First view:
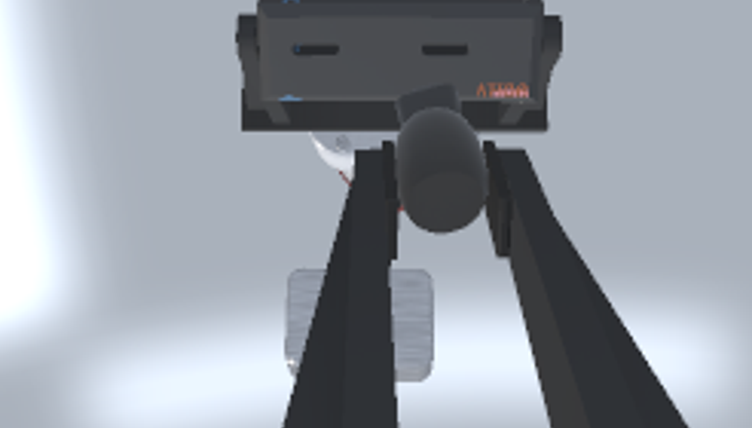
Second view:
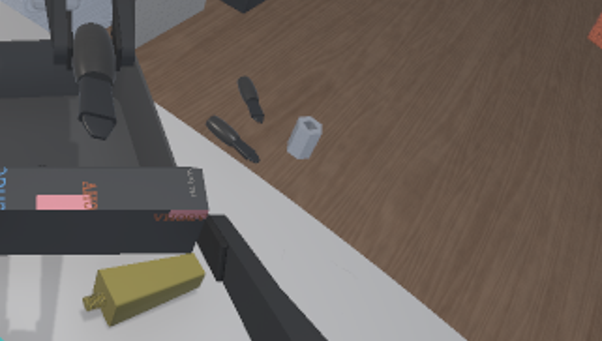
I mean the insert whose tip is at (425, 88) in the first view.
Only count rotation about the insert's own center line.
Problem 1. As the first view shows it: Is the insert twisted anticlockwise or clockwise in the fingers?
anticlockwise
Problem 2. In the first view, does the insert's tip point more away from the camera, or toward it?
away
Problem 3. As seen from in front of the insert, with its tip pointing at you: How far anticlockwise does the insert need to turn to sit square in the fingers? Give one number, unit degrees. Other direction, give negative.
+16
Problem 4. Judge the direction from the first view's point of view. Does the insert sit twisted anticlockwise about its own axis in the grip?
yes
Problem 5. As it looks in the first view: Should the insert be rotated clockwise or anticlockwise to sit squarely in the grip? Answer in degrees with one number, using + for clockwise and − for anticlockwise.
+16
